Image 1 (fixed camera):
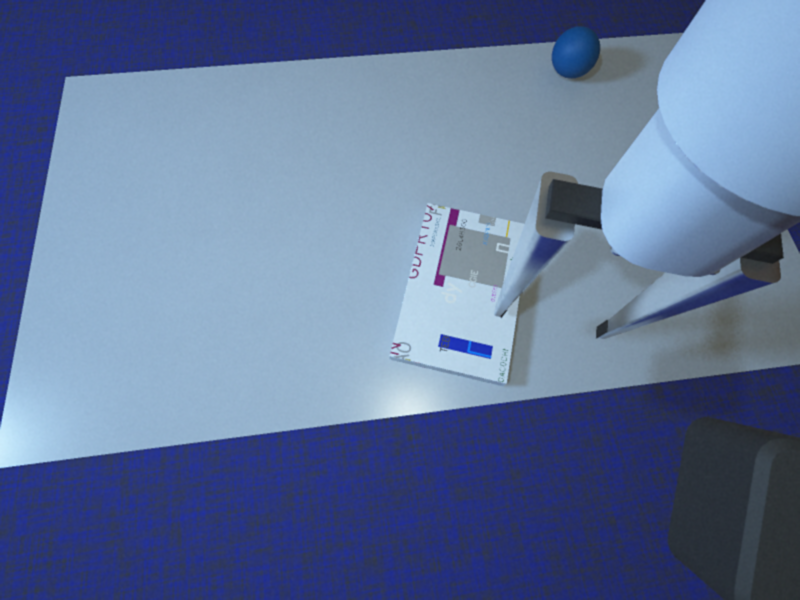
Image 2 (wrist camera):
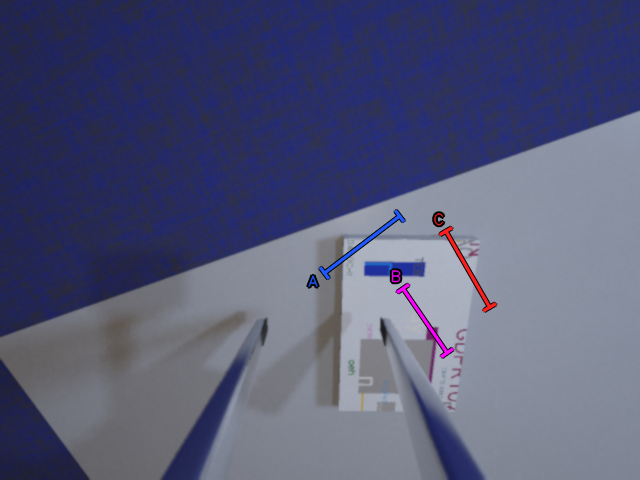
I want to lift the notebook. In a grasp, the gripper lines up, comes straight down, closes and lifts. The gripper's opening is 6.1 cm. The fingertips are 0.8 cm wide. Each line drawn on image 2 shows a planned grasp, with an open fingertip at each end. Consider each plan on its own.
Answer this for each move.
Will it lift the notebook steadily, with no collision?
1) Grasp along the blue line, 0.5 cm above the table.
No
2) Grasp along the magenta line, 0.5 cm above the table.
No
